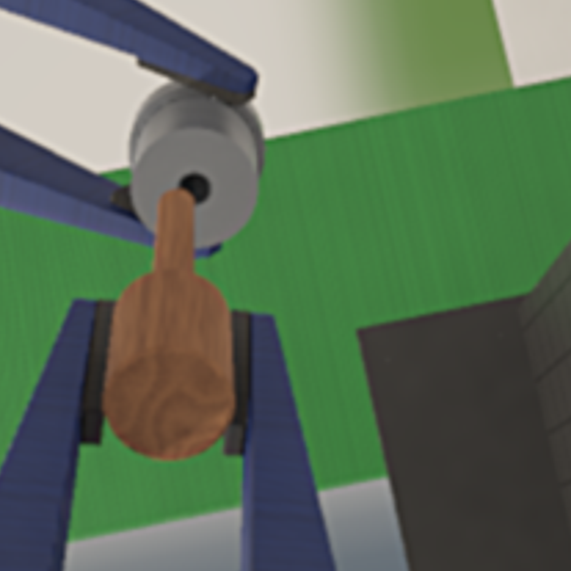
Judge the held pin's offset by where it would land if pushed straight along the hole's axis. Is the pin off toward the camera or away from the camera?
toward the camera
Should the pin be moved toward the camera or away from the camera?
away from the camera
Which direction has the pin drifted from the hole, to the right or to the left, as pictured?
It has drifted to the left.
